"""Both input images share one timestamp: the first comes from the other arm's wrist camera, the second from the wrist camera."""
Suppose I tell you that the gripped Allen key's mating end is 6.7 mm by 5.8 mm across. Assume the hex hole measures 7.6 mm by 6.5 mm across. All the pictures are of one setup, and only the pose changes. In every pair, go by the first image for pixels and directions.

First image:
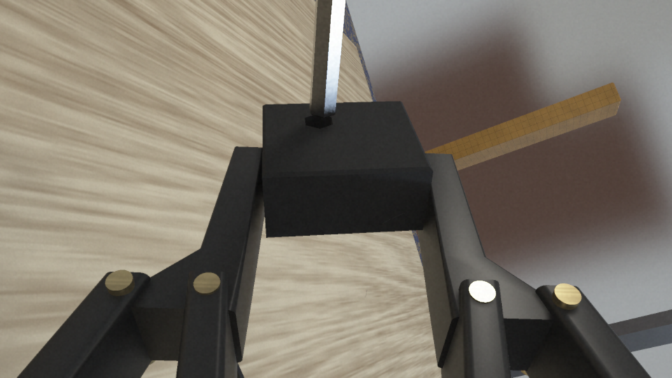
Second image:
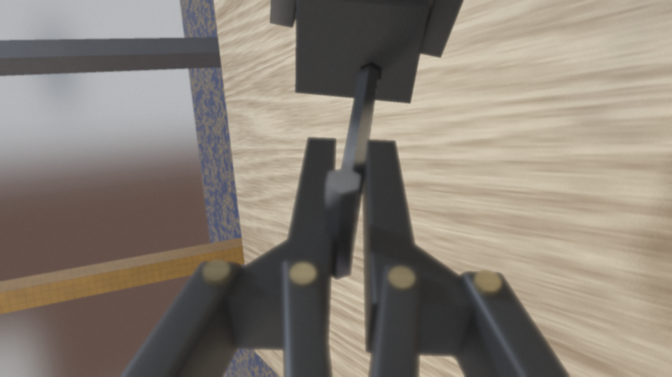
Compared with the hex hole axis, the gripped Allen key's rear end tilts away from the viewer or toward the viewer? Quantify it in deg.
away, 2 deg
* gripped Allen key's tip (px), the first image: (322, 112)
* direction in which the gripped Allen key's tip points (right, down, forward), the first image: [-0.08, 0.83, 0.55]

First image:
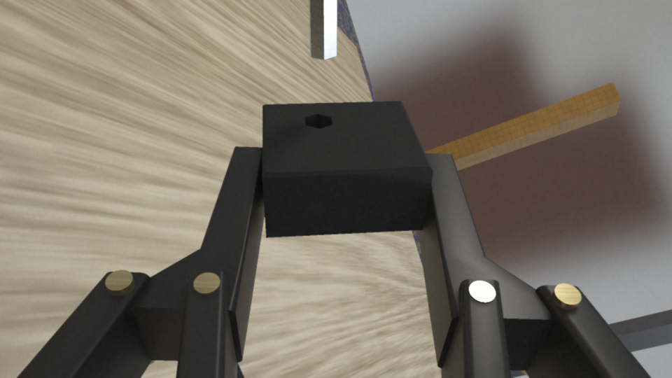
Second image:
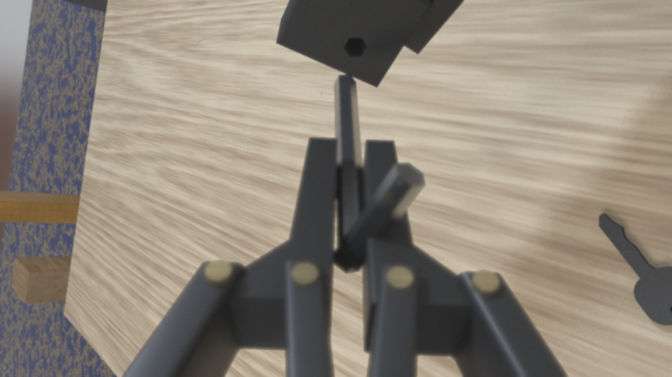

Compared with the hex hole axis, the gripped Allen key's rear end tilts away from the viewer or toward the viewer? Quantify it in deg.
toward, 2 deg
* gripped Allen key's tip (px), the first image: (323, 55)
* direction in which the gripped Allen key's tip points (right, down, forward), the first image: [-0.01, 0.79, 0.62]

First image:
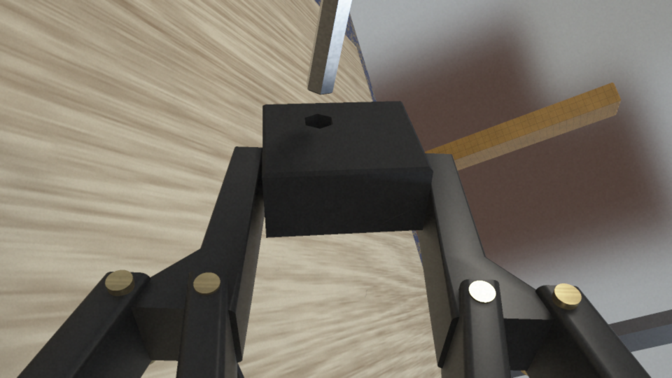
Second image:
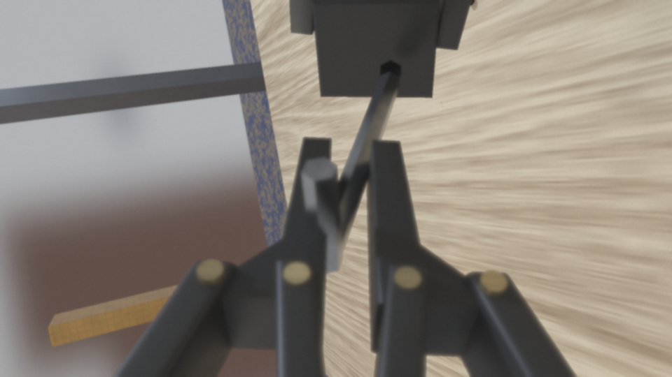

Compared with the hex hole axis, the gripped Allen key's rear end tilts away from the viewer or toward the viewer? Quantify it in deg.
away, 1 deg
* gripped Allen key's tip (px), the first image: (319, 89)
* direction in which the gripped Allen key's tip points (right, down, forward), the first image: [-0.19, 0.81, 0.56]

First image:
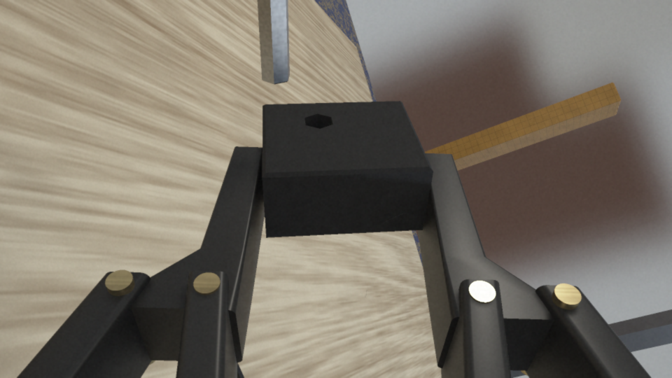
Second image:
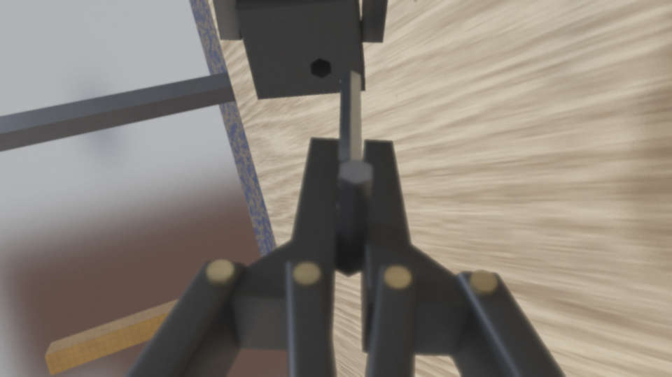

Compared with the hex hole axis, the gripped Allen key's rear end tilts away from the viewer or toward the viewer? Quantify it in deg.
0 deg
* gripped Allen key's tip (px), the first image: (276, 78)
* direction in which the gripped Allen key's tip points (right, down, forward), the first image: [-0.03, 0.81, 0.59]
